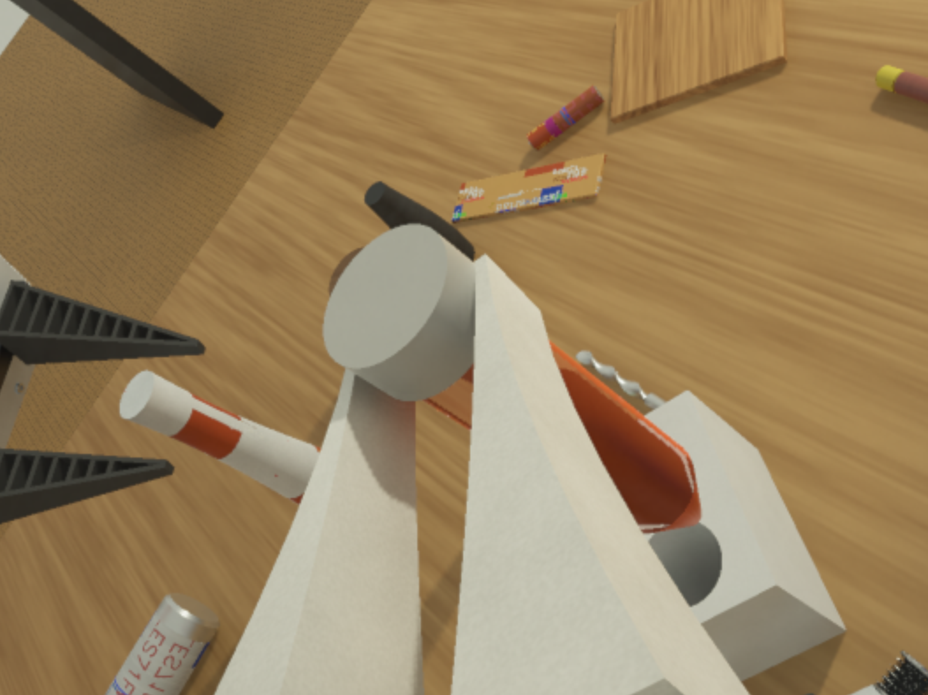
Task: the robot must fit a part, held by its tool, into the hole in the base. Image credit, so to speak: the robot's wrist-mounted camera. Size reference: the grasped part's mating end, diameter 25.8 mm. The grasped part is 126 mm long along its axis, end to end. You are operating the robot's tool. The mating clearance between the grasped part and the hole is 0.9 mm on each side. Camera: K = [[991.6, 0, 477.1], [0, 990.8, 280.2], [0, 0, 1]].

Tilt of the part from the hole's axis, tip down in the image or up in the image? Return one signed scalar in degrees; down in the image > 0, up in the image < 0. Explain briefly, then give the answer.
Tip at (691, 514)
50 mm back along its center line: (594, 445)
If it were straight, that would be at (595, 449)
The difference has a component of 5.1 px up in the image
At about 3.86 px/mm, that's 5.1 / 3.86 = 1.3 mm
Its rear end leans asin(1.3 / 50) = 1° that way, so its tip points down in the image
Answer: 1

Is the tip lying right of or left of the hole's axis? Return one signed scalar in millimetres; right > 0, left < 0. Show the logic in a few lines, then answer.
Tip at (691, 514), hole at (680, 563)
Gap along the axis ≈ 38.6 mm
Pushed straight in, it lands at (750, 554)
Its miss has a component of 70.6 px right
Scale that way ≈ 3.12 px/mm
Offset = 70.6 / 3.12 = 22.6 mm
Answer: 22.6

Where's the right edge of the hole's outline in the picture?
(721, 553)

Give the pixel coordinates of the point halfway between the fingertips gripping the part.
(444, 326)

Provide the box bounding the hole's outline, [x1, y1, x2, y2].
[640, 519, 722, 608]

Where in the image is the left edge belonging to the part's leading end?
(680, 517)

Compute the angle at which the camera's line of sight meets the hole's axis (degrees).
31

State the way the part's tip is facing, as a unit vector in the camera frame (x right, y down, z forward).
[0.60, 0.48, 0.64]

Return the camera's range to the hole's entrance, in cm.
32.4 cm

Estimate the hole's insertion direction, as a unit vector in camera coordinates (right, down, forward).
[0.60, 0.46, 0.66]

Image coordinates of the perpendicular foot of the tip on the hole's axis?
(617, 525)
